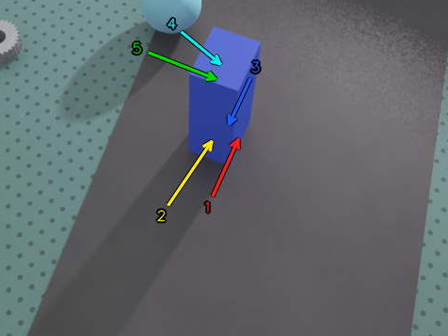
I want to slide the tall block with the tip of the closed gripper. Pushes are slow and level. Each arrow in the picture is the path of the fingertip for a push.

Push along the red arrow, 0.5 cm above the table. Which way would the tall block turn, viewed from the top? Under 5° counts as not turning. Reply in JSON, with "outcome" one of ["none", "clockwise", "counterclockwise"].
{"outcome": "counterclockwise"}
